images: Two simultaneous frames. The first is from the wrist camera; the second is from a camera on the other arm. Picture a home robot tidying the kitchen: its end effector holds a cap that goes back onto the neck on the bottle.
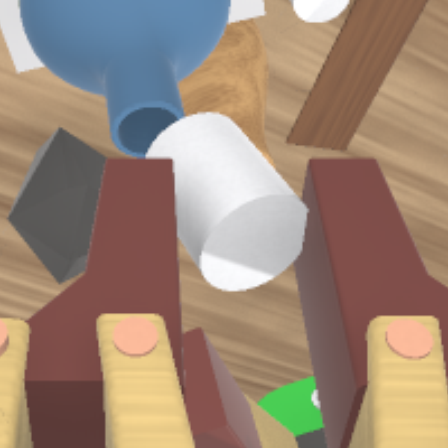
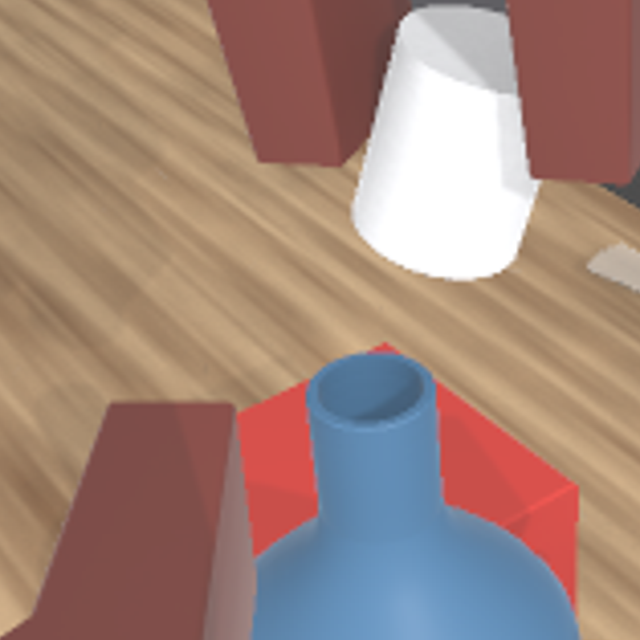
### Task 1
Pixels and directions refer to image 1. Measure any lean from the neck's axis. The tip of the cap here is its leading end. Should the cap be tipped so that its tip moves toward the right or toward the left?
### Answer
Its tip should move toward the right.

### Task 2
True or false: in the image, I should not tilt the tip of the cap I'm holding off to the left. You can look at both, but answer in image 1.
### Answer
True

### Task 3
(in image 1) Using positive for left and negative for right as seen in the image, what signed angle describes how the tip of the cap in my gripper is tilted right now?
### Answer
16°

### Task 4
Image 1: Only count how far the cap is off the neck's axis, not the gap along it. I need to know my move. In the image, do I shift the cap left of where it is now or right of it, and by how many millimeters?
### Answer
Left of it, 5.6 mm

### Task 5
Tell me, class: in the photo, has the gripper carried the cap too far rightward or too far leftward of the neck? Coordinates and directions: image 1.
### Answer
It has carried it too far rightward.

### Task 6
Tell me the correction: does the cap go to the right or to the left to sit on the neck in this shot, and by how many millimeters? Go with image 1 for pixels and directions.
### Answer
To the left, 5.6 millimeters

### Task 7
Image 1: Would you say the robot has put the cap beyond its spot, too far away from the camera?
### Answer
No

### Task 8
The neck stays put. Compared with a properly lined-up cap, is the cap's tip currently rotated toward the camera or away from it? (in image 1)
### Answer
The tip is rotated 3° away from the camera.

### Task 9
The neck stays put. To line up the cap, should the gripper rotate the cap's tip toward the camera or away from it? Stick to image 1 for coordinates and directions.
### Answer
Rotate the tip 3° toward the camera.
